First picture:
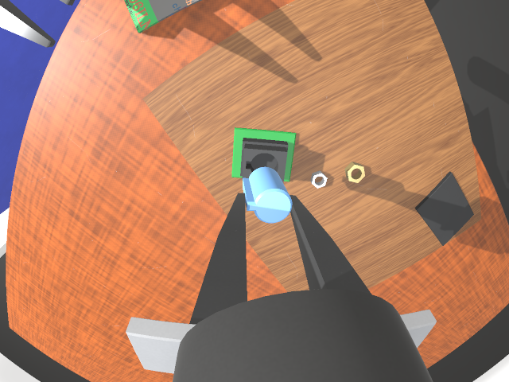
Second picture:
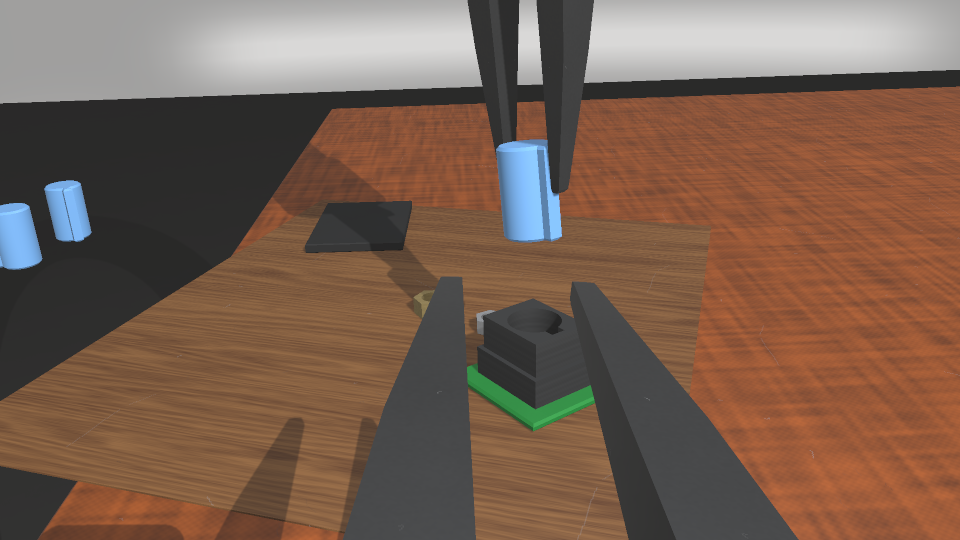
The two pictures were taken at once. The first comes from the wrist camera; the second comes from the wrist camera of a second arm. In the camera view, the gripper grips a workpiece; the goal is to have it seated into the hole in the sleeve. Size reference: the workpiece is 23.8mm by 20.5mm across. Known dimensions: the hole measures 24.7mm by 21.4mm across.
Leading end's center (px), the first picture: (263, 181)
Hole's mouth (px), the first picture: (264, 166)
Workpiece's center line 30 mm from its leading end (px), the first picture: (272, 203)
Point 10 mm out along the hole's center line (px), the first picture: (264, 171)
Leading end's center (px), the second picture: (531, 235)
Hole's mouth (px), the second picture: (534, 320)
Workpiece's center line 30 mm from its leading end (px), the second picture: (525, 155)
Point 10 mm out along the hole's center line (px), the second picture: (534, 296)
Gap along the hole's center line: 36.0 mm
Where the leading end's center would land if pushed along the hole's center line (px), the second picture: (532, 323)
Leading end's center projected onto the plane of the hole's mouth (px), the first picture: (262, 163)
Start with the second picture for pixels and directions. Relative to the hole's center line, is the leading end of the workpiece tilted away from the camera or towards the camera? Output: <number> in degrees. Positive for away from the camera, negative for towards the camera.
-5
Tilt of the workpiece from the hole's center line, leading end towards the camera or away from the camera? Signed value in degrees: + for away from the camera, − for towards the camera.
-5
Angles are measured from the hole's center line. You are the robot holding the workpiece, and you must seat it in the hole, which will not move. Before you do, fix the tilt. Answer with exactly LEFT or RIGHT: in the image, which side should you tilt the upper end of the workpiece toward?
RIGHT
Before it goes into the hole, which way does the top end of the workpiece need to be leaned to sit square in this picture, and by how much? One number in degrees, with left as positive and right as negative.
-4°
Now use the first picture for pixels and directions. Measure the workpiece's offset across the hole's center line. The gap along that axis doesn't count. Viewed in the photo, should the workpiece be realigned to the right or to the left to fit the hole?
Right
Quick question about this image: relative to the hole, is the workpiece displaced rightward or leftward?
It's displaced leftward.
